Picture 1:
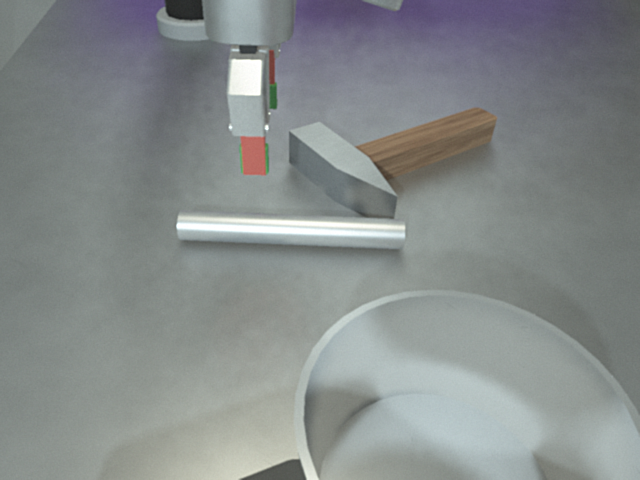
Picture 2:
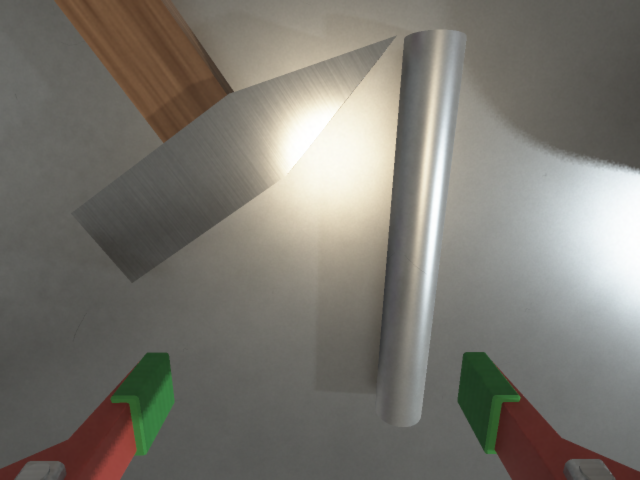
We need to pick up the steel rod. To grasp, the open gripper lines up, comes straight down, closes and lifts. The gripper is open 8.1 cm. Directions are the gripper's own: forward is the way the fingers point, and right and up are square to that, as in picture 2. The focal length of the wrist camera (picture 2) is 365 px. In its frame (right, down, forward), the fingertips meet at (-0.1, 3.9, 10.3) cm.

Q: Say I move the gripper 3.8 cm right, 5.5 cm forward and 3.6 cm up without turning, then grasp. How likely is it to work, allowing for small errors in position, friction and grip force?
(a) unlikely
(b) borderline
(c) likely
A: c

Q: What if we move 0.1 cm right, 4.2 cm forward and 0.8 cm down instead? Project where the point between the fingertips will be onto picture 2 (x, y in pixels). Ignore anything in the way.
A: (318, 328)

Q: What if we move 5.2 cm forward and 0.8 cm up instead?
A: (316, 283)
